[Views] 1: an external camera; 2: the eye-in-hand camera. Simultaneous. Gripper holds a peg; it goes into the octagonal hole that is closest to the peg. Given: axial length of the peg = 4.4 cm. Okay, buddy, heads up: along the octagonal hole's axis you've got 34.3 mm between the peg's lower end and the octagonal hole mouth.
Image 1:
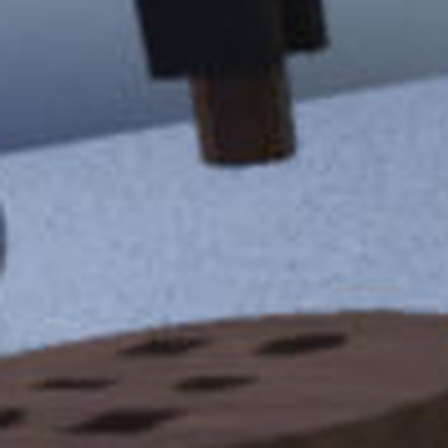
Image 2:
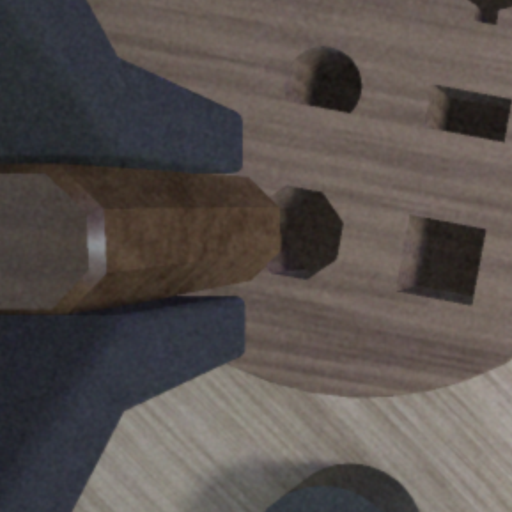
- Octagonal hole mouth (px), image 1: (302, 344)
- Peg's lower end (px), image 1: (250, 162)
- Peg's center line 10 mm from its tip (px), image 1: (242, 107)
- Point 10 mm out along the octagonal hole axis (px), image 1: (293, 291)
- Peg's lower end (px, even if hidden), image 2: (232, 228)
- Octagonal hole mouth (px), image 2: (296, 232)
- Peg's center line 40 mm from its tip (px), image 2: (50, 239)
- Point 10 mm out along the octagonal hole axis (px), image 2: (274, 232)
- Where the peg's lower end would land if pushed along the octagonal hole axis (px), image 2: (315, 229)
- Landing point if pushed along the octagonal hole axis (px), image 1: (282, 346)
